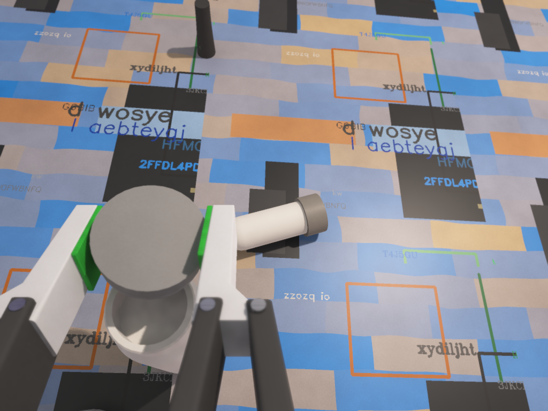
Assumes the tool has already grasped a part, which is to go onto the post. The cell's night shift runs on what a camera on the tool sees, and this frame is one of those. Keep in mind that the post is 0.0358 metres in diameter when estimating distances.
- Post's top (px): [150, 306]
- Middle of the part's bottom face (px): [152, 247]
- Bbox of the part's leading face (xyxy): [96, 201, 204, 299]
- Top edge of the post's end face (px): [155, 264]
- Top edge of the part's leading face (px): [158, 201]
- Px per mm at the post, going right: 2.6
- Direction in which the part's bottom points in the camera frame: [-0.24, 0.42, 0.88]
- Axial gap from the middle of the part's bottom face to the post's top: 7.6 mm
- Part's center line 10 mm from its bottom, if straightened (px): [147, 239]
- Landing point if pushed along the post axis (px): [155, 253]
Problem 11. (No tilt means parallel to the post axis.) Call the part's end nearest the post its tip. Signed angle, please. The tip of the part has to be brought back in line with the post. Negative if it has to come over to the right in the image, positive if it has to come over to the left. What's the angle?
-9°
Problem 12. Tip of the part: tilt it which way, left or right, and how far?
9° to the right
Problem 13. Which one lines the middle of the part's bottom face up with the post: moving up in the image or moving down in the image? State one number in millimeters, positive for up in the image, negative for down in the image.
-22.0
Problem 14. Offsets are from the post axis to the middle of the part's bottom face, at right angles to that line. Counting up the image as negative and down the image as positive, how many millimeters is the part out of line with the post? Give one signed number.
-22.0 mm
